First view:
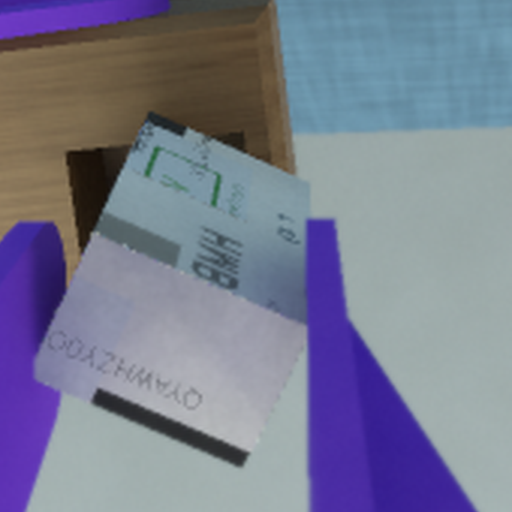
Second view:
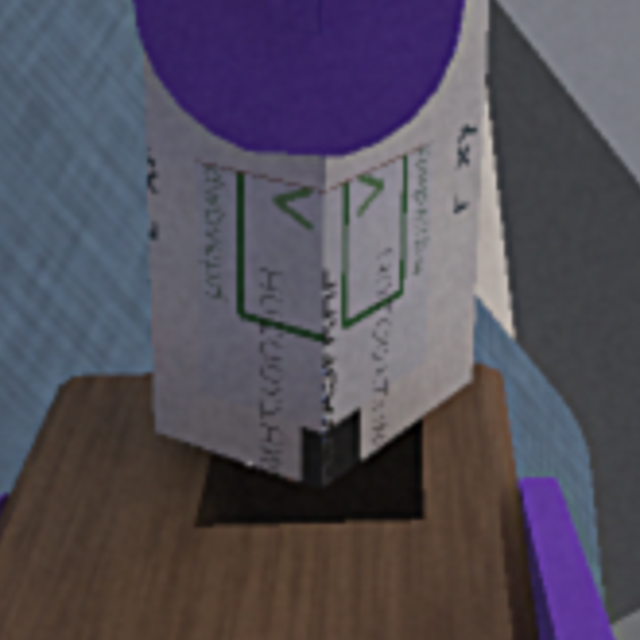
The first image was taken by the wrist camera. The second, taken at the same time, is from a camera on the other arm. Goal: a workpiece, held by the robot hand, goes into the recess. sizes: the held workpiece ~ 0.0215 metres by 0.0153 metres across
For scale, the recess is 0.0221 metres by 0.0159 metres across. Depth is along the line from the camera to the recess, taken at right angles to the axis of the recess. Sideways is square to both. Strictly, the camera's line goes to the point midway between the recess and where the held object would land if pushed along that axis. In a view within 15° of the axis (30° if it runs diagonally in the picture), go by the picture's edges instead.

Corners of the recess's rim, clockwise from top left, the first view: x=64, y=151, x=243, y=131, x=259, y=256, x=83, y=275

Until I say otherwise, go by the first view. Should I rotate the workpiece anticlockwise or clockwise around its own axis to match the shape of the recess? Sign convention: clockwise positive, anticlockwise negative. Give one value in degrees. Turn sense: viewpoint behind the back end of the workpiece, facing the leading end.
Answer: -32

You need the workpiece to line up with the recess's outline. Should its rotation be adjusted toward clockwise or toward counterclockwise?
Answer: It should be adjusted toward counterclockwise.
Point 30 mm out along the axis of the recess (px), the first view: x=126, y=287

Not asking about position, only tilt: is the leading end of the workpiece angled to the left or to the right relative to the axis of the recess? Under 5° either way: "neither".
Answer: neither
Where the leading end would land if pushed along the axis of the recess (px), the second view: x=319, y=415
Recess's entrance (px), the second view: x=317, y=447
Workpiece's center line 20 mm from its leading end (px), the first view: x=190, y=263
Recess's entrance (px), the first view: x=162, y=204

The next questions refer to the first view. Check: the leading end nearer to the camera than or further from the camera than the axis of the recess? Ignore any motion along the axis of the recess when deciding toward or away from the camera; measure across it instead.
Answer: Nearer

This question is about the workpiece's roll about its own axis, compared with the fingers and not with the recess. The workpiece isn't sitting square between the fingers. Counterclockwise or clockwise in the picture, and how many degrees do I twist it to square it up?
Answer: Counterclockwise, 26°

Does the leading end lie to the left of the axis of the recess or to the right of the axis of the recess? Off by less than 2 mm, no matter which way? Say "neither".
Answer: Right

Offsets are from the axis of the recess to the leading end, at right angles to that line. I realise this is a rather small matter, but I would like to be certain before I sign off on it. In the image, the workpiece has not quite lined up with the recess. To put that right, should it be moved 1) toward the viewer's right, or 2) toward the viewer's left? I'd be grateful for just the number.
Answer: 2
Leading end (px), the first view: x=204, y=201
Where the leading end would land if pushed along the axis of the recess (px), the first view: x=205, y=199
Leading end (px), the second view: x=319, y=405
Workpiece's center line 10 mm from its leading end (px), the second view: x=320, y=287
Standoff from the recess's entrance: 1 mm

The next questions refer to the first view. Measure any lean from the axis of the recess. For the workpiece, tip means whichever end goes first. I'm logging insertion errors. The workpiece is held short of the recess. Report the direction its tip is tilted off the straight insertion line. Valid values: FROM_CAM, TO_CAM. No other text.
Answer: TO_CAM
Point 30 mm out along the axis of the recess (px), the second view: x=294, y=60
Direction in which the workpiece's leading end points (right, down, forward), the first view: [0.00, -0.20, 0.98]

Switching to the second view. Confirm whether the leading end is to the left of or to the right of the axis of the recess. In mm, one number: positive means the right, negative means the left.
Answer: 0

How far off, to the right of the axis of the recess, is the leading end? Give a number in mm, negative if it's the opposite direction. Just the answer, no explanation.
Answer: 0

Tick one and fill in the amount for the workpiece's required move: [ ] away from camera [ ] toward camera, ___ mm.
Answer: Toward camera, 5 mm

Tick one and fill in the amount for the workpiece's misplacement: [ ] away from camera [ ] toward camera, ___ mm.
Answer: Away from camera, 5 mm
